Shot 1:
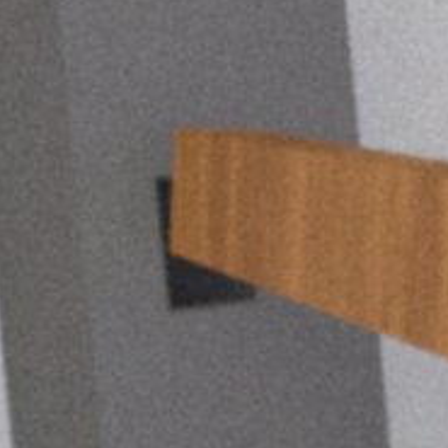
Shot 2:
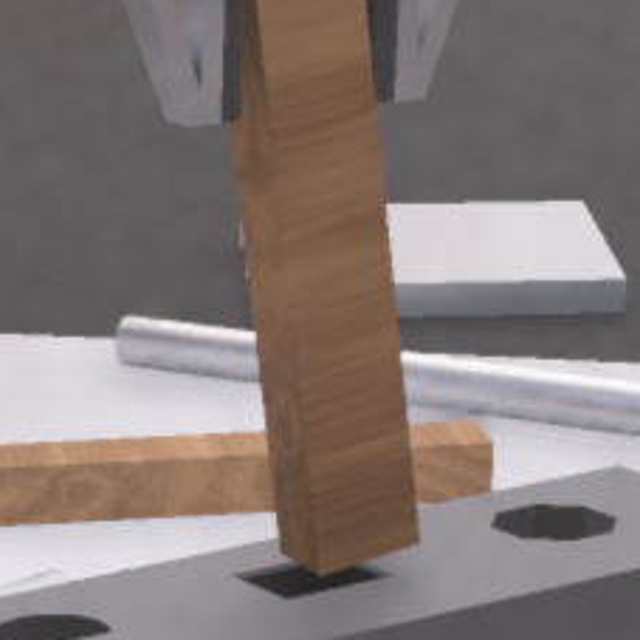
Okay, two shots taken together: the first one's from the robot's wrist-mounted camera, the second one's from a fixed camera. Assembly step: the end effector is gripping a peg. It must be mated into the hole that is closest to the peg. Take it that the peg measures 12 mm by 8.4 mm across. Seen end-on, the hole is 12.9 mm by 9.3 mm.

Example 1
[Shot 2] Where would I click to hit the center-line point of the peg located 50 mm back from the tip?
[299, 80]

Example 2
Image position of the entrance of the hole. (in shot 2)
[312, 575]

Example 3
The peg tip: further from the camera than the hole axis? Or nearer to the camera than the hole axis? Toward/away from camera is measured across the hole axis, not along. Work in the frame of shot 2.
Further

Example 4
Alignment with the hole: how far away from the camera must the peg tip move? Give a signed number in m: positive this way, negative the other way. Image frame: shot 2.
-0.0028

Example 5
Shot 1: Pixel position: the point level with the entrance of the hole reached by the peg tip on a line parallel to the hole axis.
[204, 190]

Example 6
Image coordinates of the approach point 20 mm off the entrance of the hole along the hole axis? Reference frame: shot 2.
[312, 387]

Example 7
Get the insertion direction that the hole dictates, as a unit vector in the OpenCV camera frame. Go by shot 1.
[-0.39, 0.02, 0.92]

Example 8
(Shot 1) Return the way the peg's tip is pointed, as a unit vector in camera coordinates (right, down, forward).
[-0.41, -0.11, 0.91]

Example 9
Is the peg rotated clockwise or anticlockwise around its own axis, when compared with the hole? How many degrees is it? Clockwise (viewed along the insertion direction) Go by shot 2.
Clockwise, 5°

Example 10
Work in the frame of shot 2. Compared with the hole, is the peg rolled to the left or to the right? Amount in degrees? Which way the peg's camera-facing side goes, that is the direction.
Left, 5°

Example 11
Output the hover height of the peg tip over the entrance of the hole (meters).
0.0021 m

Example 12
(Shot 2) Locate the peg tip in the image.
[350, 548]

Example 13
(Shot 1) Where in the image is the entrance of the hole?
[209, 239]

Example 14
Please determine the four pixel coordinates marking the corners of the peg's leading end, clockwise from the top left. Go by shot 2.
[280, 553], [378, 521], [420, 543], [321, 576]

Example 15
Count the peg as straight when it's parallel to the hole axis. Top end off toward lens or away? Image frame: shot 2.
toward

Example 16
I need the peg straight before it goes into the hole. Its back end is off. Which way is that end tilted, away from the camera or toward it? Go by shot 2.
Toward the camera.

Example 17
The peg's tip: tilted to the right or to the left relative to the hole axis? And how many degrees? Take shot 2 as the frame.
Right, 6°

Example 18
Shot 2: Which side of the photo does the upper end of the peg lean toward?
The left.

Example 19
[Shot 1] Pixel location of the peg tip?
[212, 190]

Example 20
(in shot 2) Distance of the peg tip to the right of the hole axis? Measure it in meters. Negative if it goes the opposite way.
+0.0039

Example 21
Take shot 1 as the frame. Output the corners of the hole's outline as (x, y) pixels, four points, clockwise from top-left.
[158, 178], [245, 169], [258, 298], [172, 310]

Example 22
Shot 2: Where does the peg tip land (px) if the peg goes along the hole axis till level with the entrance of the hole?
[350, 567]

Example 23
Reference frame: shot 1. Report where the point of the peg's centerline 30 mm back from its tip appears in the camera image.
[364, 230]

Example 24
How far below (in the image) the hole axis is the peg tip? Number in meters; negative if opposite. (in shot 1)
-0.0048

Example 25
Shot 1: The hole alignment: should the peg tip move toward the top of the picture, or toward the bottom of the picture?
Down
